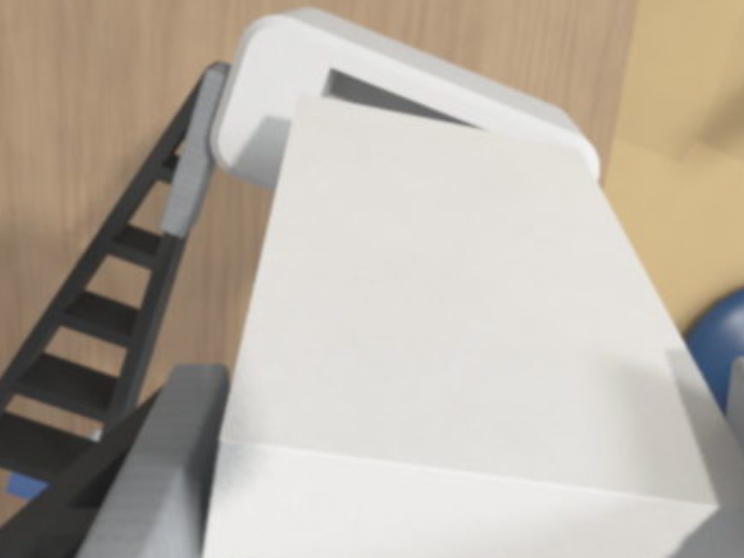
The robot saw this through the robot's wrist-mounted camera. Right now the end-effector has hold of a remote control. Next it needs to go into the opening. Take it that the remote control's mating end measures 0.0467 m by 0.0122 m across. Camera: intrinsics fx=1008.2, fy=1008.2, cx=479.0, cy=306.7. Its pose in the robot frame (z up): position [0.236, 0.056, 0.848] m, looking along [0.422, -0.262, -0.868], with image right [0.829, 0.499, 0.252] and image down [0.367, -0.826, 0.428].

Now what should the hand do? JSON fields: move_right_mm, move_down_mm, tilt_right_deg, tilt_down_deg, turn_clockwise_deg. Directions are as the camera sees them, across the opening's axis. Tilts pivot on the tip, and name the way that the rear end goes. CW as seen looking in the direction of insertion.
{"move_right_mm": 0.6, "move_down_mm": 2.8, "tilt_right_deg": -4, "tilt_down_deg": -10, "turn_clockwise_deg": 9}
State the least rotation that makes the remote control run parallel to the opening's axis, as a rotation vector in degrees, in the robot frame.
[-6, -8, -2]
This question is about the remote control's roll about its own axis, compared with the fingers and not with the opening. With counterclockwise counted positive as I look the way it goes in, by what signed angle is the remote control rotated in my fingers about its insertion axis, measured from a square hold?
-13.5°
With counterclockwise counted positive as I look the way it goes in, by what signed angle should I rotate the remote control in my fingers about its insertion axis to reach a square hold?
13.5°
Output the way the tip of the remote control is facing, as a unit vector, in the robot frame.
[0.12, 0.11, -0.99]
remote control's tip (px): (434, 156)
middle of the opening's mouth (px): (439, 150)
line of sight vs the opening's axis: 9.7°
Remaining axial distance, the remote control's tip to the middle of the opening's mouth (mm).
Hard to tell when looking along the axis: roughly 9 to 30 mm. A look from the side would help.
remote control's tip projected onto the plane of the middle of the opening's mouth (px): (436, 135)
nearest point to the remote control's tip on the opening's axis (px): (438, 173)
